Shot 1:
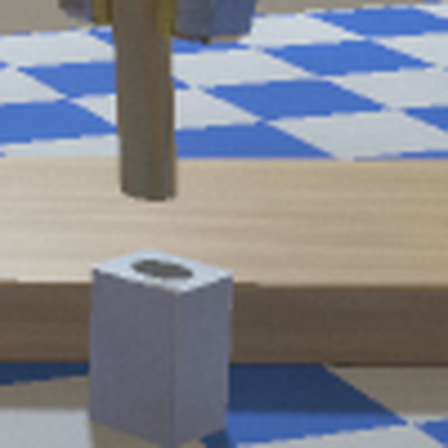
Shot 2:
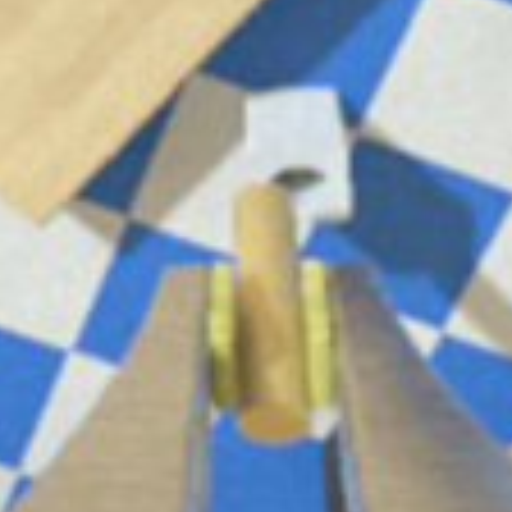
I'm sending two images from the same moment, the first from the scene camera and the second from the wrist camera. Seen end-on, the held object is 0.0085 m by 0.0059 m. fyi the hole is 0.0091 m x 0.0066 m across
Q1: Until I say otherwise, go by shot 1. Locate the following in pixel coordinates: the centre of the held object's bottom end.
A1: (148, 191)
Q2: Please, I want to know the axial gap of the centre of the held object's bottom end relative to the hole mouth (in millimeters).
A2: 9.1 mm
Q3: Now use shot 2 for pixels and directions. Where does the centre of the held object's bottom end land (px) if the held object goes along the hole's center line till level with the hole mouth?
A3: (262, 169)
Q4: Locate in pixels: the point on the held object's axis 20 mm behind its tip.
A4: (268, 294)
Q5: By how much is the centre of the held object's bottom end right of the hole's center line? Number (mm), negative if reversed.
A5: -5.0
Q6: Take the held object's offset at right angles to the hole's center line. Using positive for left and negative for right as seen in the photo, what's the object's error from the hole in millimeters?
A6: +5.0 mm
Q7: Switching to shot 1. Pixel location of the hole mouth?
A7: (162, 270)
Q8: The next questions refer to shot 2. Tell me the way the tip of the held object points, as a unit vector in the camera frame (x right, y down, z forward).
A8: [0.03, -0.46, 0.89]
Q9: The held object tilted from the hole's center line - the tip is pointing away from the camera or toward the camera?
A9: toward
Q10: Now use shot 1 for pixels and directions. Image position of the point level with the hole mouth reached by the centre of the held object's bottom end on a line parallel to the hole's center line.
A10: (146, 256)
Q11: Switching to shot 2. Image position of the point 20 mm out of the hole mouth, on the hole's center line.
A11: (305, 259)
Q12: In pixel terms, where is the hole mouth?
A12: (298, 186)
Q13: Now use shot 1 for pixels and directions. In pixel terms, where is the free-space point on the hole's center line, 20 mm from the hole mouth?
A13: (168, 122)
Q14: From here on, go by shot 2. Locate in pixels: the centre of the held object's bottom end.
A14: (264, 199)
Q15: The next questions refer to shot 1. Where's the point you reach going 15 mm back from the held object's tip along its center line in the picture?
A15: (144, 84)
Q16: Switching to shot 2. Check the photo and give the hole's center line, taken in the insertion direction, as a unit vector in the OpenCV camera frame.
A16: [0.04, -0.35, 0.94]
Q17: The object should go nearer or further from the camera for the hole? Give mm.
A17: Further, 3.2 mm.
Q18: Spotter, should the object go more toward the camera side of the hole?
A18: No
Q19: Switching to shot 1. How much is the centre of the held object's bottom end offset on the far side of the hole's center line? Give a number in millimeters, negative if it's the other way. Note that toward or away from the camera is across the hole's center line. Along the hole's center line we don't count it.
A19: 5.5
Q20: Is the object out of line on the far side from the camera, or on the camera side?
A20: On the far side from the camera, 5.5 mm.
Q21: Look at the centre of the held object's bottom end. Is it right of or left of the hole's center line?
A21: left
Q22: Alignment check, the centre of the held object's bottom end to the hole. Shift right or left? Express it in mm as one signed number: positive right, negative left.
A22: 2.2
